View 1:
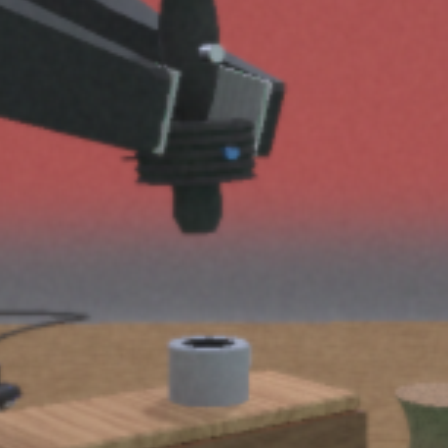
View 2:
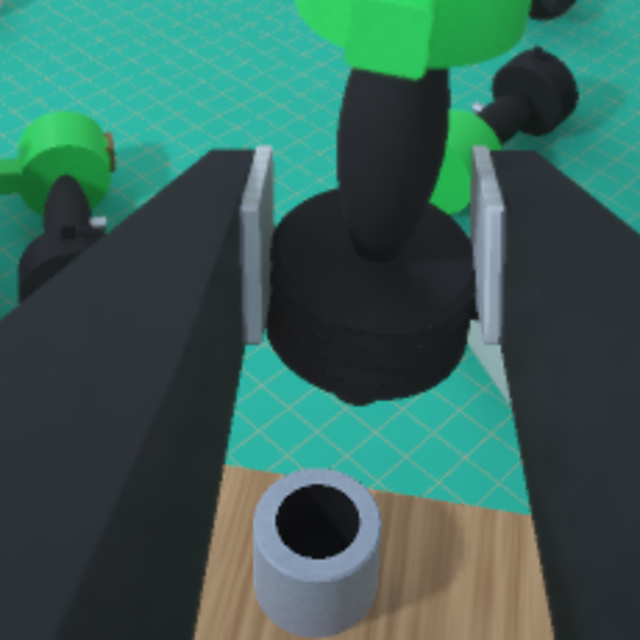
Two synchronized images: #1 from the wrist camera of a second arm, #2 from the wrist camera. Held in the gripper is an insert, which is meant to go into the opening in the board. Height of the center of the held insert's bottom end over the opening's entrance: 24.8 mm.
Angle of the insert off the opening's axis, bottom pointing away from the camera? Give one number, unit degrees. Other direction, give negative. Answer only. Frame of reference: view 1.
+3
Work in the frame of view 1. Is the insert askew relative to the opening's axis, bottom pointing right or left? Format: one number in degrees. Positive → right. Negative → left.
+3
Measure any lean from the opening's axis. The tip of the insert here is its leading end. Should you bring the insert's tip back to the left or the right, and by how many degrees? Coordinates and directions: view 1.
The left, 3°
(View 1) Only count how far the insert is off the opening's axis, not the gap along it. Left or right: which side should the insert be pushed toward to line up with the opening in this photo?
right
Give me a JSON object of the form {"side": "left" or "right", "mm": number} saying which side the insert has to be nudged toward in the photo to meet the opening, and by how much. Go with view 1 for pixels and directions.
{"side": "right", "mm": 2}
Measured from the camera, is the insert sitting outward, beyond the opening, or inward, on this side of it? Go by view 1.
Inward
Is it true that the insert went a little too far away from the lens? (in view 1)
No
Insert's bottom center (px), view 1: [198, 232]
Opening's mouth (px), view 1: [208, 342]
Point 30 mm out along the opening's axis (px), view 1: [208, 206]
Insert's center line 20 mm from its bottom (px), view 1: [194, 137]
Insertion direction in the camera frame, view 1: [0.00, 0.99, 0.13]
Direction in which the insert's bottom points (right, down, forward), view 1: [0.05, 0.98, 0.17]
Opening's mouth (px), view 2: [317, 520]
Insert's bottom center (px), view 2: [356, 384]
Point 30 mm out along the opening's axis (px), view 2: [323, 363]
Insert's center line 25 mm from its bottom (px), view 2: [377, 236]
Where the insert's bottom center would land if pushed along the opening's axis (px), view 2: [350, 510]
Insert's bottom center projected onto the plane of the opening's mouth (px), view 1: [199, 346]
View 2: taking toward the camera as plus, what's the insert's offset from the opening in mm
-2 mm
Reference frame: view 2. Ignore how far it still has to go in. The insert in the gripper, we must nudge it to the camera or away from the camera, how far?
To the camera, 2 mm.
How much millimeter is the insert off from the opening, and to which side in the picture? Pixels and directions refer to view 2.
5 mm to the right
